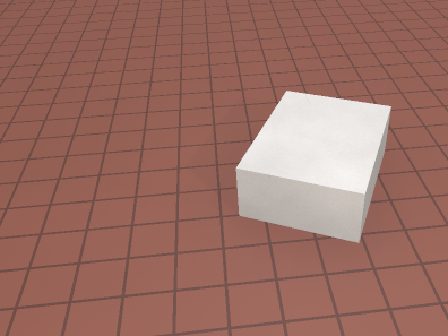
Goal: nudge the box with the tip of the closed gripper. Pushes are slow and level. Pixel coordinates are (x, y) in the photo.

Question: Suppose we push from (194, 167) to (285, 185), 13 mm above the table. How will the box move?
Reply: It slides, and turns counterclockwise by about 25° (seen from above).

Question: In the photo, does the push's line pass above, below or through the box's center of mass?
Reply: Below it

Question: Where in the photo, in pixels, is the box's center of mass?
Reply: (318, 158)

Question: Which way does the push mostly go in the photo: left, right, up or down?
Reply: right
